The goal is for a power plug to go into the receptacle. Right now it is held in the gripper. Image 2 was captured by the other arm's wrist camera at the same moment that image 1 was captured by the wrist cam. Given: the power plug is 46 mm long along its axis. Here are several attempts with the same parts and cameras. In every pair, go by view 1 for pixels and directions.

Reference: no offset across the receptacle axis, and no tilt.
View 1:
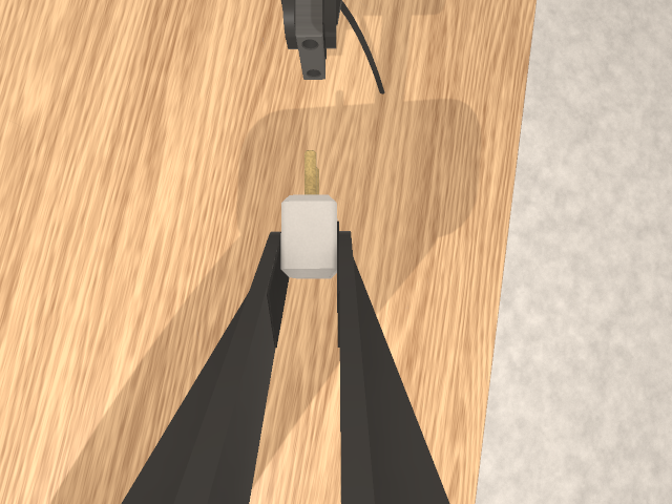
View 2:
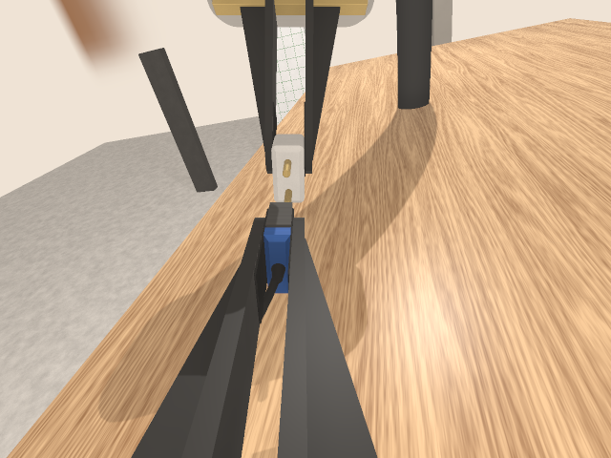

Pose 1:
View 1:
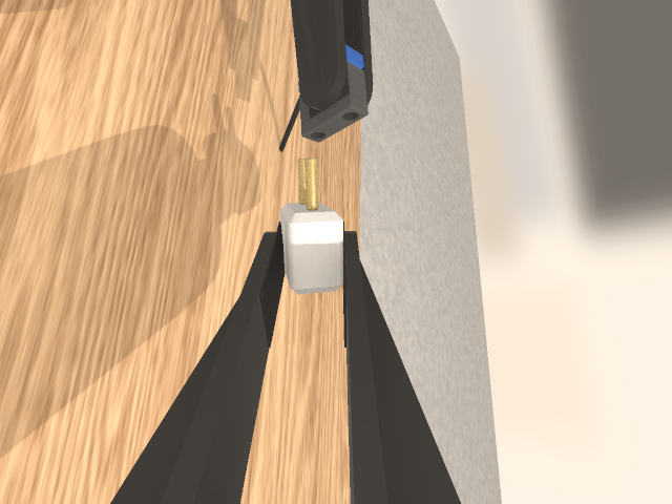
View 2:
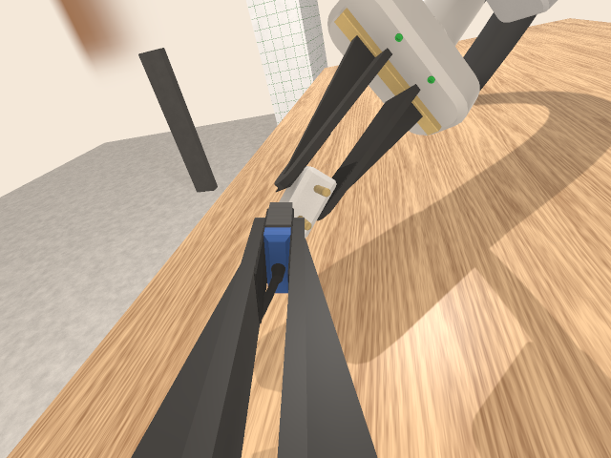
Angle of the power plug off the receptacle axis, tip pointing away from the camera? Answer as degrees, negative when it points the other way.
-23
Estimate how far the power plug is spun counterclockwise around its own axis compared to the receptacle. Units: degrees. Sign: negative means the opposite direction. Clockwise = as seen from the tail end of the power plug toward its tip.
33
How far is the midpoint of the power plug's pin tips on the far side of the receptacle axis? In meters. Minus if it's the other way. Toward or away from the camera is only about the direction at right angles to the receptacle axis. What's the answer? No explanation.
-0.012
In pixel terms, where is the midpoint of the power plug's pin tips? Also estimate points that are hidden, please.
(306, 158)
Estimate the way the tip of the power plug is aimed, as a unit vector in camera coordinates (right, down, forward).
[-0.01, -0.97, -0.24]

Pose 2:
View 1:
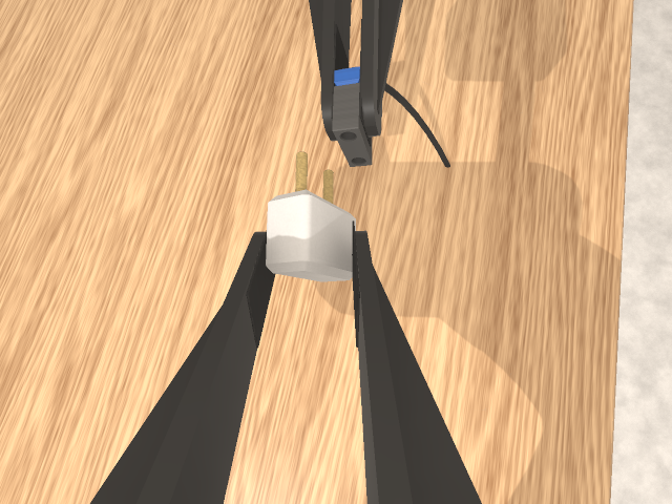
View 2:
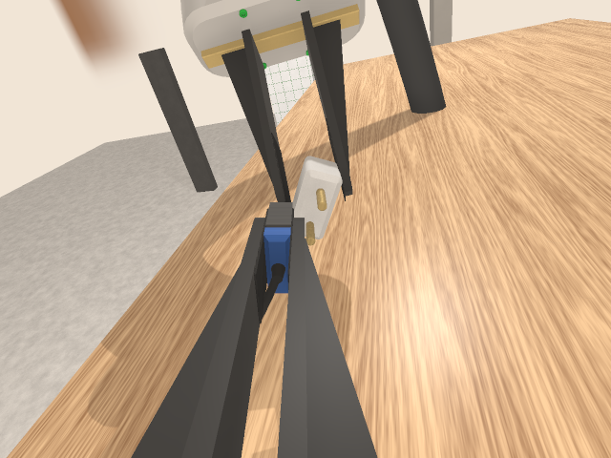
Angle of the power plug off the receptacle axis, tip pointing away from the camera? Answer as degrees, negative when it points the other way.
-3
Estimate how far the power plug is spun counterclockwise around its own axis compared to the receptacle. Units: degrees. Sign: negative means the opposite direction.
15
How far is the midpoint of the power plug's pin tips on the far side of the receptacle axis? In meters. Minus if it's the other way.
0.004
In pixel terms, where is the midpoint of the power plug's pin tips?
(316, 162)
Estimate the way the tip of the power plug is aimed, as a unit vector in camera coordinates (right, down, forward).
[0.01, -0.98, 0.19]

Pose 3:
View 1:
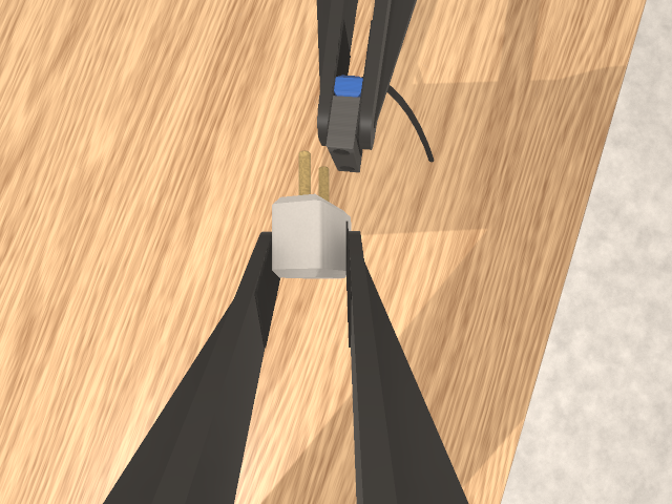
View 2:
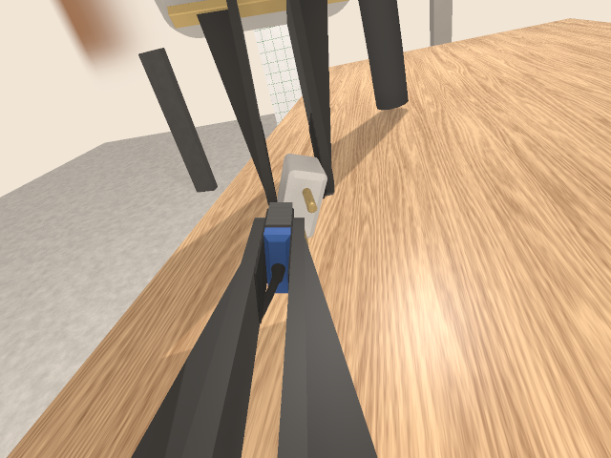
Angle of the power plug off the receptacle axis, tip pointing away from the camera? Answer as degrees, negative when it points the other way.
2
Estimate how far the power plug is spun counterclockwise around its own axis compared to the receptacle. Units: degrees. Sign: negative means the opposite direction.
11
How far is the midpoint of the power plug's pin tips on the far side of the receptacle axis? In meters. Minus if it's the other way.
0.002
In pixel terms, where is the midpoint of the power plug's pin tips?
(314, 160)
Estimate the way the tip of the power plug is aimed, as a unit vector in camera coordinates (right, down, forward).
[-0.01, -1.00, 0.09]
